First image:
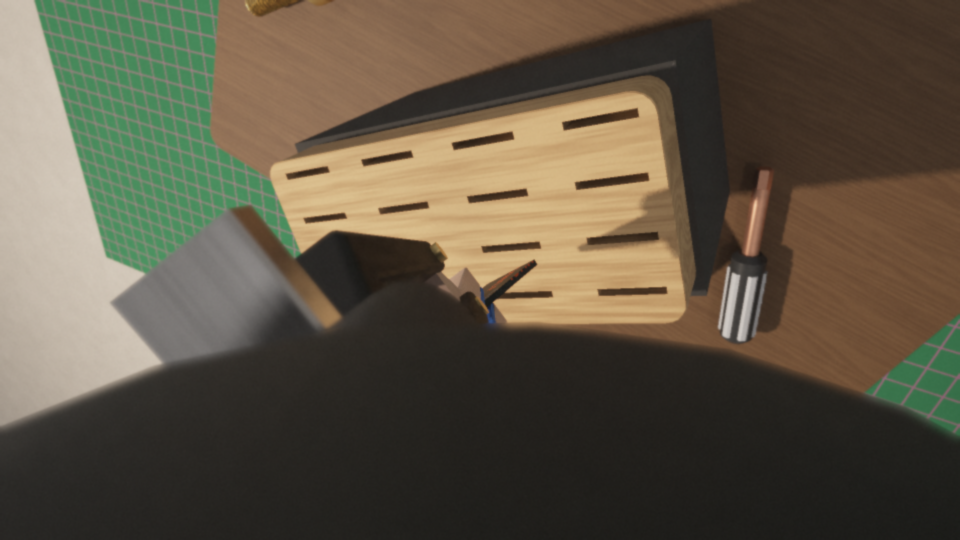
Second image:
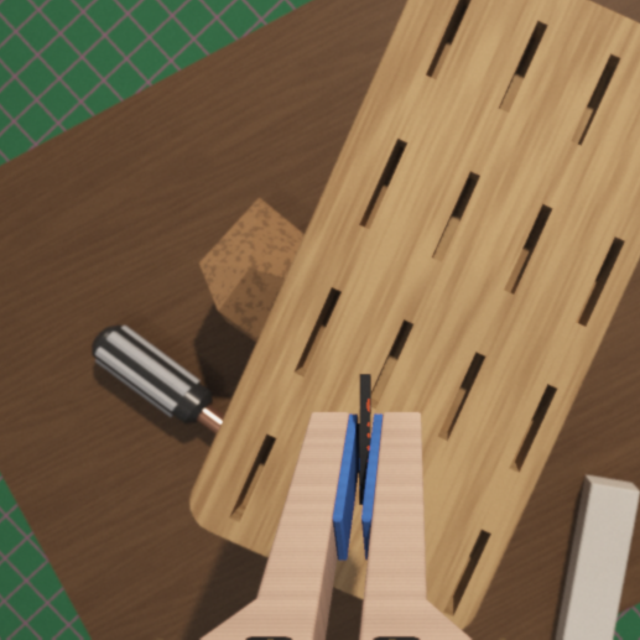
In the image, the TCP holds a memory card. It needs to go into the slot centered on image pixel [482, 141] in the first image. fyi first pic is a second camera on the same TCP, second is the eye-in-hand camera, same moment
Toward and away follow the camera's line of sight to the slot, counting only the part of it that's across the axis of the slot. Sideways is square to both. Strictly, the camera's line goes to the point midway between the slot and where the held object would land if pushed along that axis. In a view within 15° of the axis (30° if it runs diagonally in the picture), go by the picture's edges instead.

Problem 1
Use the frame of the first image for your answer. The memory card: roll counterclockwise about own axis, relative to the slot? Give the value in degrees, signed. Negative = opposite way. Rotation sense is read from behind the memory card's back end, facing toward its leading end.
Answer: 24
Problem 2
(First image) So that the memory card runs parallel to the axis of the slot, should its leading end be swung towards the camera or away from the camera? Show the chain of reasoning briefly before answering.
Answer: Leading end at (511, 274)
10 mm back along its center line: (495, 287)
If it were straight, that would be at (500, 288)
The difference has a component of 3.4 px away from the camera
At about 2.46 px/mm, that's 3.4 / 2.46 = 1.4 mm
Its back end leans asin(1.4 / 10) = 8° that way, so its leading end points towards the camera
So: Away
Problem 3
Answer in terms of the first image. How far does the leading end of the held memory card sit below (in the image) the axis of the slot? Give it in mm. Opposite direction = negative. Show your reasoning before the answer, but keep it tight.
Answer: Leading end at (511, 274), slot at (482, 141)
Gap along the axis ≈ 27.1 mm
Pushed straight in, it lands at (538, 240)
Its miss has a component of 111.2 px down in the image
Scale that way ≈ 2.75 px/mm
Offset = 111.2 / 2.75 = 40.4 mm
So: 40.4
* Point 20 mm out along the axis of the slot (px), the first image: (457, 158)
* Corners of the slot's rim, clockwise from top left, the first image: (451, 142), (512, 131), (514, 139), (453, 150)
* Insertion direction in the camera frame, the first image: [0.42, -0.46, 0.78]
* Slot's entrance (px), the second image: (533, 428)
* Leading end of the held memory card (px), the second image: (366, 429)
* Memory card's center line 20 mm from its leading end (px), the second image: (365, 434)
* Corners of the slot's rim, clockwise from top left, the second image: (547, 383), (557, 388), (519, 473), (508, 468)
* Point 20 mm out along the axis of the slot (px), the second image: (543, 445)
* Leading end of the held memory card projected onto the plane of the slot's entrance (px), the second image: (377, 408)
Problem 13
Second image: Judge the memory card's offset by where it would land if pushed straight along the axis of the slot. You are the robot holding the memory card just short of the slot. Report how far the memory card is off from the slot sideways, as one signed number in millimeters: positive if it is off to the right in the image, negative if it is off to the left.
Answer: -41.5 mm
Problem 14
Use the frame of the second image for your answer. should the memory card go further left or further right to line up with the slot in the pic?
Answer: further right
